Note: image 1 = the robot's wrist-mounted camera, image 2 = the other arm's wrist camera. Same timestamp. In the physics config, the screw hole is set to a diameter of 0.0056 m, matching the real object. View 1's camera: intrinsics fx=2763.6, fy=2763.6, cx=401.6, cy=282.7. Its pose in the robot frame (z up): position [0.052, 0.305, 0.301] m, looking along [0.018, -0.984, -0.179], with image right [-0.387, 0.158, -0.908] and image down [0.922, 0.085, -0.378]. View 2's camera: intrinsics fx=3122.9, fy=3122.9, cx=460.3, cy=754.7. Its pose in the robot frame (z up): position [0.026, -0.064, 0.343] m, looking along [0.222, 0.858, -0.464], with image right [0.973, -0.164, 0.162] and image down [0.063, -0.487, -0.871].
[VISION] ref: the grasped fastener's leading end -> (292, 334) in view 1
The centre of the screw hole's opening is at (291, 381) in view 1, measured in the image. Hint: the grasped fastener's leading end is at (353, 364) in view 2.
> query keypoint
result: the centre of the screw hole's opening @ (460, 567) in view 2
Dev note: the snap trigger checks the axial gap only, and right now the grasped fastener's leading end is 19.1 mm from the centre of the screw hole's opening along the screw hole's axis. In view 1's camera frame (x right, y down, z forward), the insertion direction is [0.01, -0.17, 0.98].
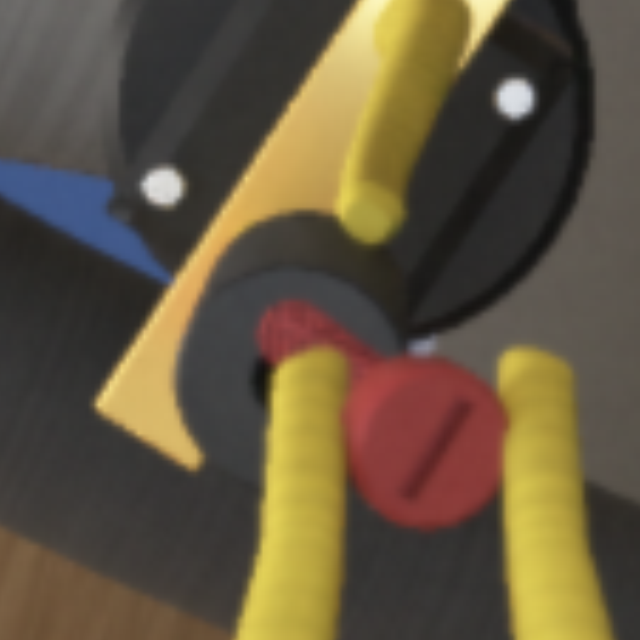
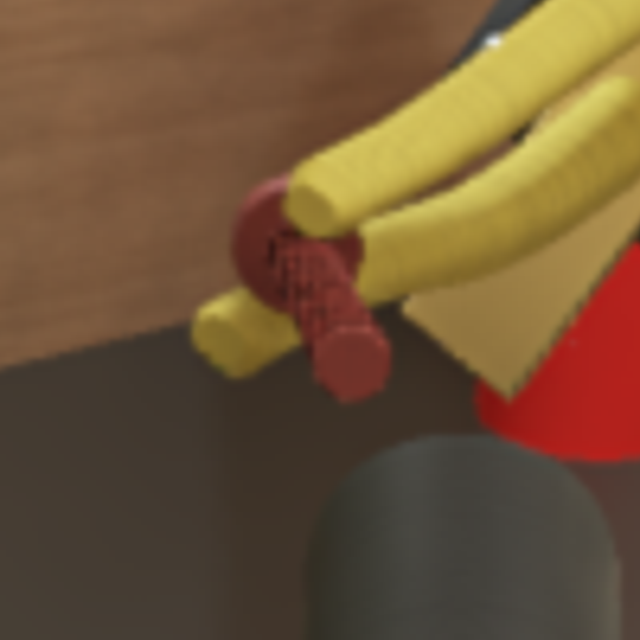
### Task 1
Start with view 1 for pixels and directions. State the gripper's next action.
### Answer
Swing the grasped fastener's rear end 16 degrees left, pivoting on its tip. Shift the grasped fastener 1.0 mm left and 7.4 mm down in the image. Then guide it straight in.
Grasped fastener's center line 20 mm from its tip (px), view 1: (364, 392)
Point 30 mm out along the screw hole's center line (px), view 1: (270, 477)
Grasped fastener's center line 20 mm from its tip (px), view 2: (317, 290)
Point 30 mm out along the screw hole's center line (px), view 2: (460, 331)
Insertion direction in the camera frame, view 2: [0.00, 0.57, -0.82]
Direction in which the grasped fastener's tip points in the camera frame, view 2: [0.15, 0.37, -0.92]
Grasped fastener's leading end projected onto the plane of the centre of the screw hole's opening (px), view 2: (344, 518)
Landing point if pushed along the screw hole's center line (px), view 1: (303, 285)
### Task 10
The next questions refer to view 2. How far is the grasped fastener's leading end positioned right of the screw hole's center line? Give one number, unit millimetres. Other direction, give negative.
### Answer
-6.9
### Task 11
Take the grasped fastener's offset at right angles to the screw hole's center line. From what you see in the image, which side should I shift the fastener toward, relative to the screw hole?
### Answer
The right
